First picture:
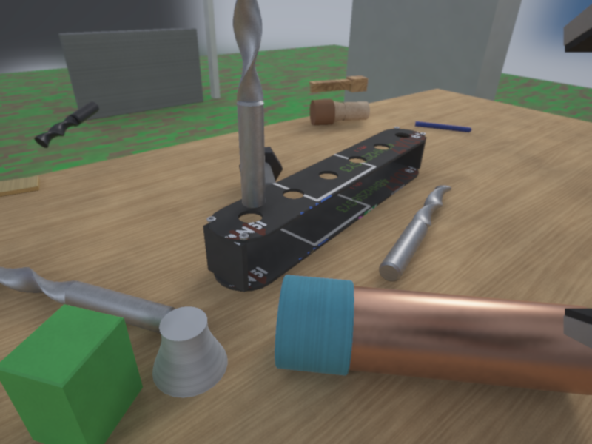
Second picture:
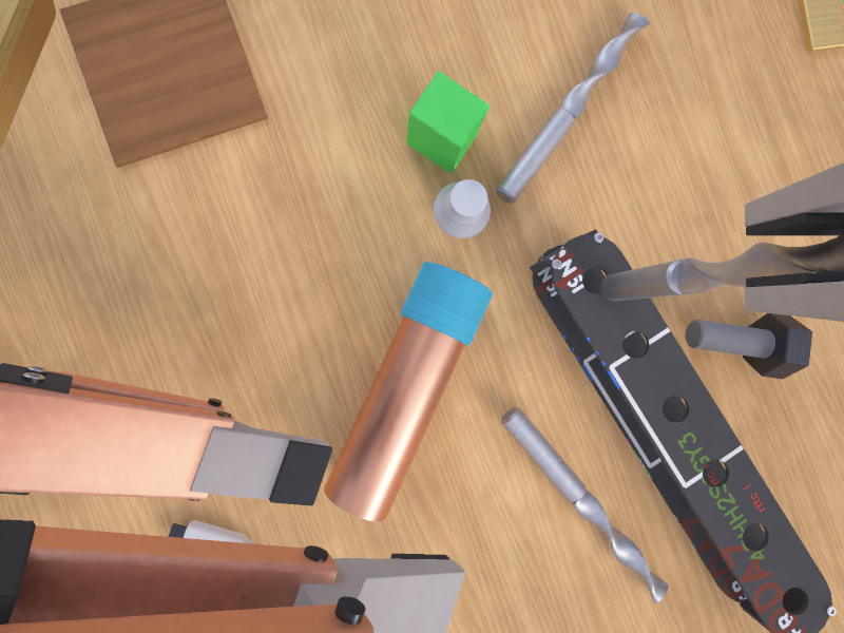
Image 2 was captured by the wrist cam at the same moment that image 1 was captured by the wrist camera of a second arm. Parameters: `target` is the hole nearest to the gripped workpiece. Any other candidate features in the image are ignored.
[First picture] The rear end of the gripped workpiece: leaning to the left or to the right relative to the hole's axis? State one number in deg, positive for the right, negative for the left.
0
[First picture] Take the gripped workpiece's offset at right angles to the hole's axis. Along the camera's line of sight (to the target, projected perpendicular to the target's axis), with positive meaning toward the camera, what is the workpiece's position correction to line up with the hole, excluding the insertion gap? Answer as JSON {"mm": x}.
{"mm": 6}
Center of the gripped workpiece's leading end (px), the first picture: (253, 204)
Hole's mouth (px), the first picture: (250, 216)
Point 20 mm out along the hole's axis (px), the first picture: (248, 176)
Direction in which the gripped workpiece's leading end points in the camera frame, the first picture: [-0.02, 0.86, 0.52]
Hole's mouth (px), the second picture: (595, 280)
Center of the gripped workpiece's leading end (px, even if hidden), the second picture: (613, 287)
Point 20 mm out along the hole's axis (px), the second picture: (618, 275)
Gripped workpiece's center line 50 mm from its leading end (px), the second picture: (688, 276)
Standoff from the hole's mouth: 3 mm
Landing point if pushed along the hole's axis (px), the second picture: (609, 288)
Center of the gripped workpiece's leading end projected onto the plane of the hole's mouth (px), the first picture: (254, 209)
